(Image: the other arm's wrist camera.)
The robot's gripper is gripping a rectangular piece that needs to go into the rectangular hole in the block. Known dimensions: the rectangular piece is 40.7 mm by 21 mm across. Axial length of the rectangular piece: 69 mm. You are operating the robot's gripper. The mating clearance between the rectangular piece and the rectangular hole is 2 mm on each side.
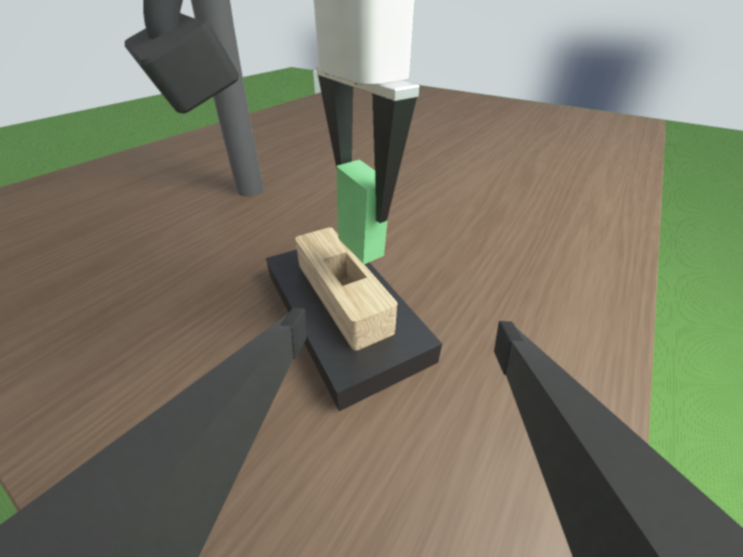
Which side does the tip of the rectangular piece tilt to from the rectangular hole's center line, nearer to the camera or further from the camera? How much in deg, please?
further, 5 degrees

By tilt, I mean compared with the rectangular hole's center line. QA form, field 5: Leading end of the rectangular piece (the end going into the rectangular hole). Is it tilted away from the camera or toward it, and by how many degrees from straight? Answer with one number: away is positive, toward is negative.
5°

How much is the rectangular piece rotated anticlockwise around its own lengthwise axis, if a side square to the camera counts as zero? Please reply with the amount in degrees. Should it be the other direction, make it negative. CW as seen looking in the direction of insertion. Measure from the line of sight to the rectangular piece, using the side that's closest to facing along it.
+35

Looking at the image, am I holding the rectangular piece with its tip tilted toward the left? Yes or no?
Yes

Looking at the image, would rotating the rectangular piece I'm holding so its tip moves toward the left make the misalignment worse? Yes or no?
Yes

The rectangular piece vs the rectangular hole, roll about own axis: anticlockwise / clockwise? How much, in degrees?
anticlockwise, 7 degrees

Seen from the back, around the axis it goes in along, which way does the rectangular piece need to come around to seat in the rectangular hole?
Clockwise

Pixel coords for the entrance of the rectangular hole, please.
x=344, y=268

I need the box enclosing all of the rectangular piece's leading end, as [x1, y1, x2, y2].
[337, 231, 383, 264]

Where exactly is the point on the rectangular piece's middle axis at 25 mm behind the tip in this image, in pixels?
x=361, y=223

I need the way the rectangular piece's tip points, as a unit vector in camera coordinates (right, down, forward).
[-0.05, 0.71, 0.70]

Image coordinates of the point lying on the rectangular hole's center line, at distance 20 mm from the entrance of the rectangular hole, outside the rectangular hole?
x=343, y=250

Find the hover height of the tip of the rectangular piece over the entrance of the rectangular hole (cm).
2.6 cm

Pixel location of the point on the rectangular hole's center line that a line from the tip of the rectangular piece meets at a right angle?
x=343, y=244

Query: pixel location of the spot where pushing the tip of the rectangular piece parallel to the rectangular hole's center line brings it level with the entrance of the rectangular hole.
x=360, y=270
